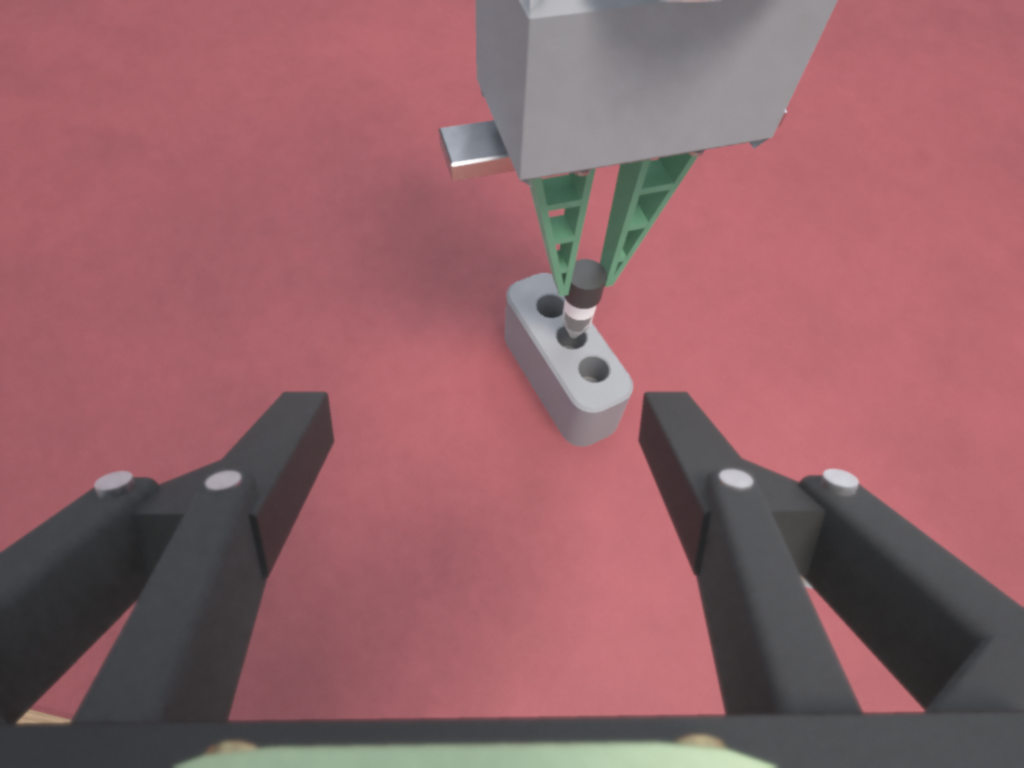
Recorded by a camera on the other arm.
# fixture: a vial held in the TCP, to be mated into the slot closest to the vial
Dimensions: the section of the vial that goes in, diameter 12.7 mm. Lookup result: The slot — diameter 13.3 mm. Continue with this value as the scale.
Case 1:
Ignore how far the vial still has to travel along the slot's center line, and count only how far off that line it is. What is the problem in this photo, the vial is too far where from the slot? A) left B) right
B
